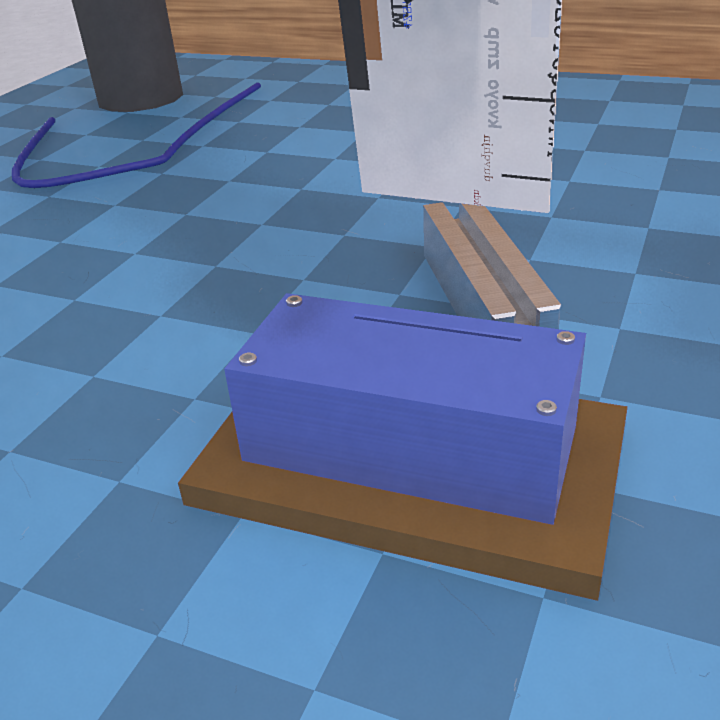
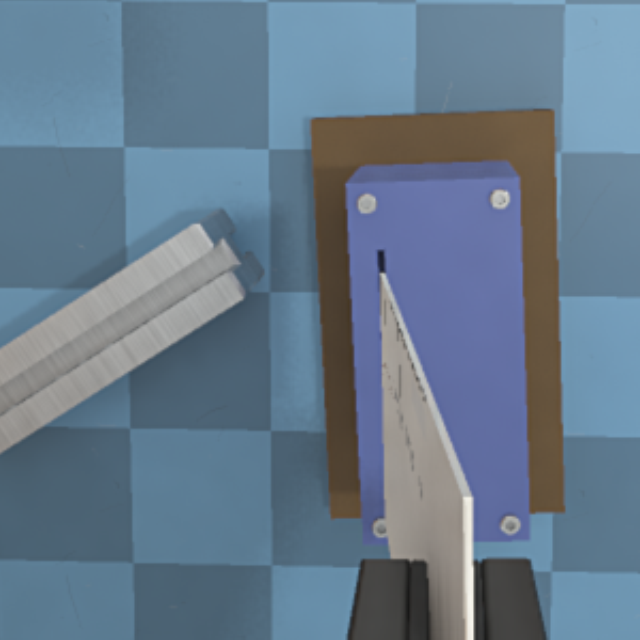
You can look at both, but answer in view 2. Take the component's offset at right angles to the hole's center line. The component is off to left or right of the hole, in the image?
Right
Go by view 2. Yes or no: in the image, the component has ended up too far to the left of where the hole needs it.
No
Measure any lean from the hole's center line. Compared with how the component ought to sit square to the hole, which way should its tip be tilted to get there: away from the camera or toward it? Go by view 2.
Toward it
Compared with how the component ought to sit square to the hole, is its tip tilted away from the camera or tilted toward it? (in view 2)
Away from the camera
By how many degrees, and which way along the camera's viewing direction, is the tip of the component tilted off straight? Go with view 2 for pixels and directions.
3° away from the camera
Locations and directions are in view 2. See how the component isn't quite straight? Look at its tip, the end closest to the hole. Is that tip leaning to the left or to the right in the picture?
Left
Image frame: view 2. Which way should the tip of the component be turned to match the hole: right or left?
Right
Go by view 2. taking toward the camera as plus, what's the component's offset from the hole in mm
+7 mm
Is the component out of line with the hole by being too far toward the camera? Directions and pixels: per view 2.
Yes
